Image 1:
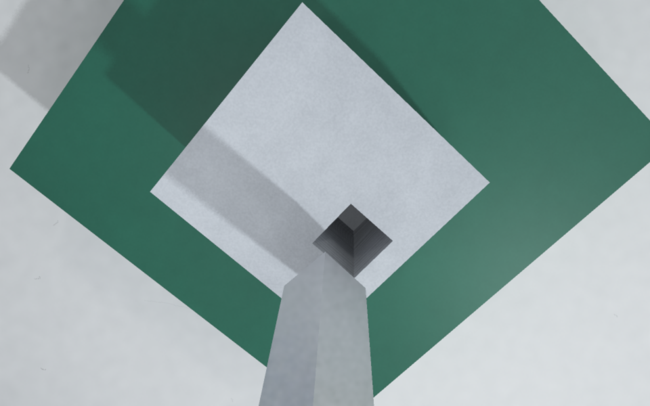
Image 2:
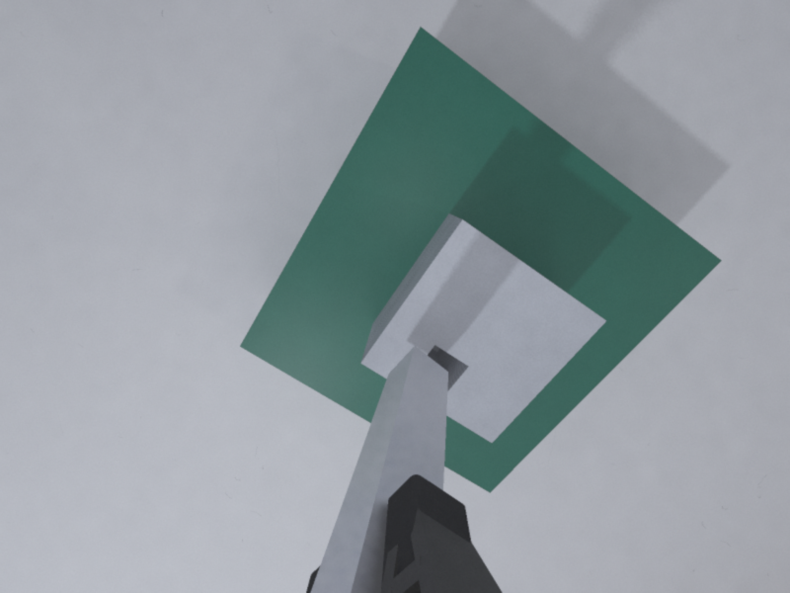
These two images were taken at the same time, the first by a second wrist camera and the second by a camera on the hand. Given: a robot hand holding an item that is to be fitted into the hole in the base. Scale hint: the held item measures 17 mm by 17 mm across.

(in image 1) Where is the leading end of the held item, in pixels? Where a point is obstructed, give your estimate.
[324, 286]
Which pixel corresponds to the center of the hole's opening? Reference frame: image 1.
[352, 242]
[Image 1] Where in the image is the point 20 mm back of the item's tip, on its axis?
[321, 333]
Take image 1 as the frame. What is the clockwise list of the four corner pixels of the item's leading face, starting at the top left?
[284, 285], [325, 251], [365, 288], [324, 319]
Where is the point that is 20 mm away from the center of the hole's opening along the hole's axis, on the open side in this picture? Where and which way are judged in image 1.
[352, 269]
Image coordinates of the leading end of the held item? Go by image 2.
[418, 372]
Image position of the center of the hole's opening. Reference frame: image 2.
[439, 370]
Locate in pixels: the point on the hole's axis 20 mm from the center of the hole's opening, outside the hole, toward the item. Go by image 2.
[444, 397]
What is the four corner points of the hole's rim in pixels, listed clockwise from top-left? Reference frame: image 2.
[435, 344], [468, 366], [444, 395], [411, 375]
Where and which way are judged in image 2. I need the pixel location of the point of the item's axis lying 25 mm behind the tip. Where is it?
[409, 413]
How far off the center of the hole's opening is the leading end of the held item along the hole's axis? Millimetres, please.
13 mm
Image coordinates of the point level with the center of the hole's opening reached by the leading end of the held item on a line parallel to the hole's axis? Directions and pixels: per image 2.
[417, 357]
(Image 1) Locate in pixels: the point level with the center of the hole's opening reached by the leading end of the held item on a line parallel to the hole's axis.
[327, 267]
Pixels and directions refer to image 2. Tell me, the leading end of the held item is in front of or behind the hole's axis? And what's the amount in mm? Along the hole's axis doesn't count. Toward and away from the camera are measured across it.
8 mm in front
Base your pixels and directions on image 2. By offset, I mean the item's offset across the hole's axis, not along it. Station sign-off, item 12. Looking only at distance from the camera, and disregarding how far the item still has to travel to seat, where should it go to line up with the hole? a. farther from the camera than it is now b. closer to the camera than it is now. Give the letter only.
a
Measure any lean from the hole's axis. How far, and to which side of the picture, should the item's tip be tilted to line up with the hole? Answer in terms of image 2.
8° to the left
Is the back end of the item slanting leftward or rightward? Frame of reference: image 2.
It slants leftward.
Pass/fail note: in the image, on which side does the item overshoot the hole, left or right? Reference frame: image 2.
Left
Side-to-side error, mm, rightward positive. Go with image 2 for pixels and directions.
-9 mm
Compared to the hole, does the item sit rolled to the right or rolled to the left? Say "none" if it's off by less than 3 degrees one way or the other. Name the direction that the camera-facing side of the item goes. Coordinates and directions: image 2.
right
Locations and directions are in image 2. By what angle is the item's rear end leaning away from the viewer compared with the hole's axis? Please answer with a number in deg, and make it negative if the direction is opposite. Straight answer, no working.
1
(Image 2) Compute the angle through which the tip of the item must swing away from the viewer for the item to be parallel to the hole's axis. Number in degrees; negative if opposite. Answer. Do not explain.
1
